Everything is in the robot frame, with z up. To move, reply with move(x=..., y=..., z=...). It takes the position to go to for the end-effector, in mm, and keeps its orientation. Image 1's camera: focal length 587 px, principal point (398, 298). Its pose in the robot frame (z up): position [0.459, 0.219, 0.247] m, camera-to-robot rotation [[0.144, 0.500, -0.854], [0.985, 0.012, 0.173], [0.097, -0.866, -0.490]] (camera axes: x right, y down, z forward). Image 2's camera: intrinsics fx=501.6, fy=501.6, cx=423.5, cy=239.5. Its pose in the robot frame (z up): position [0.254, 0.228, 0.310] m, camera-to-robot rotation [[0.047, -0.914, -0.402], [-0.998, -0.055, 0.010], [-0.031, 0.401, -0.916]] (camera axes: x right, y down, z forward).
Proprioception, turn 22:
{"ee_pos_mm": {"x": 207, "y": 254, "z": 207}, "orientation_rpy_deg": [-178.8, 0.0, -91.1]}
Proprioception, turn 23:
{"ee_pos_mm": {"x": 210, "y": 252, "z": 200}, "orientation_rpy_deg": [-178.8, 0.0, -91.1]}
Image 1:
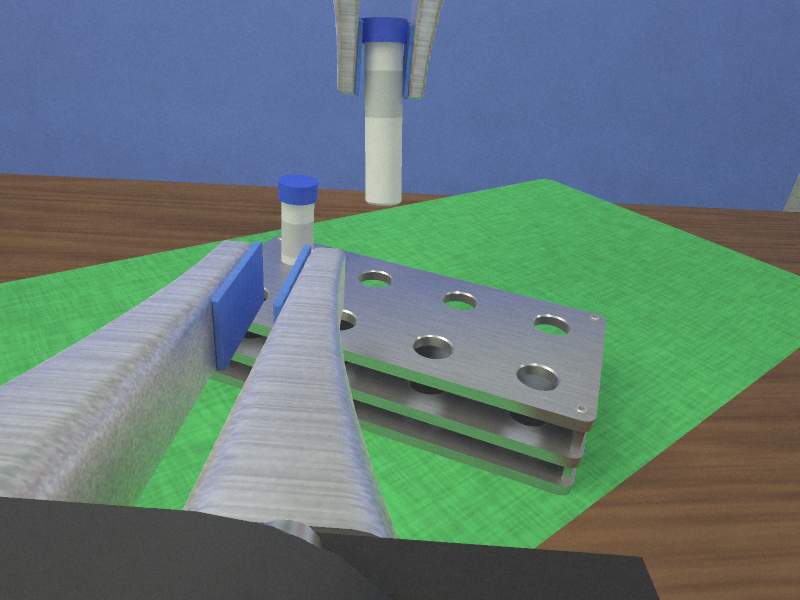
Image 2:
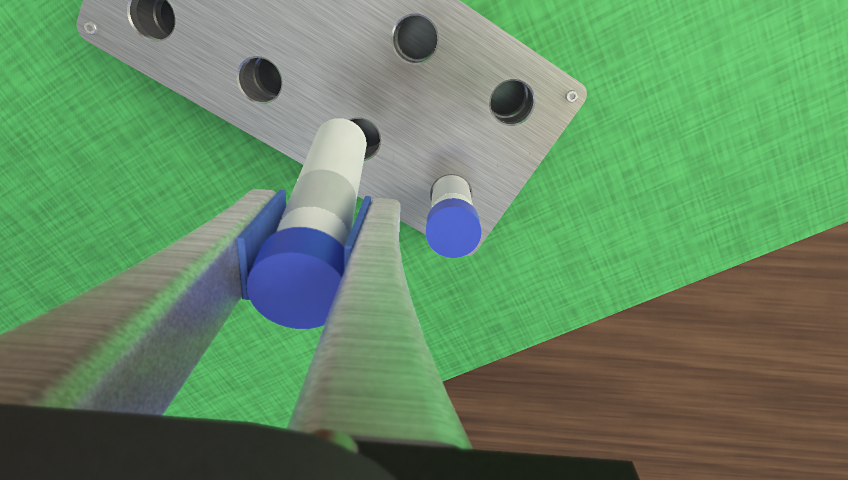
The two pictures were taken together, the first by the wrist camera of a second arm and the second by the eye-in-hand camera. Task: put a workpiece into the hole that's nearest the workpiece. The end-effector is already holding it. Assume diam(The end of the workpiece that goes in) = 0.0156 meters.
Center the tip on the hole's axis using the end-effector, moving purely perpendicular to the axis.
move(x=201, y=253, z=200)

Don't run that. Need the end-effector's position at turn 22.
{"x": 207, "y": 254, "z": 207}

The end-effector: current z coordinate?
200

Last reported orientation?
[-178.8, 0.0, -91.1]
